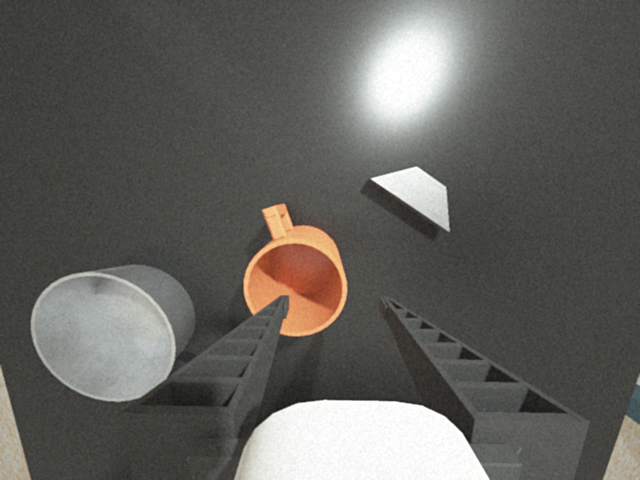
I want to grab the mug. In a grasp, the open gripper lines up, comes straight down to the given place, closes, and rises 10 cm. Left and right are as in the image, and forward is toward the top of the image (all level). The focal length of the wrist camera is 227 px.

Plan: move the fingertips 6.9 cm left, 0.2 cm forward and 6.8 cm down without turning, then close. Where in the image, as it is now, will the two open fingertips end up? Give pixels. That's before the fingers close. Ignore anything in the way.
[232, 270] and [296, 271]

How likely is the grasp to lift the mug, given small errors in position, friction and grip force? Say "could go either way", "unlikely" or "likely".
likely

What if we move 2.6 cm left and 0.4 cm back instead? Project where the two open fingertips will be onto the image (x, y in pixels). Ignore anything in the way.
[255, 305] and [344, 307]

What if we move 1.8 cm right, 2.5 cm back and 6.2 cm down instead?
[316, 296] and [380, 297]

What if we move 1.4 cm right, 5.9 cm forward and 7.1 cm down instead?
[311, 214] and [378, 215]

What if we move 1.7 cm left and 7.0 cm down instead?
[282, 271] and [346, 272]
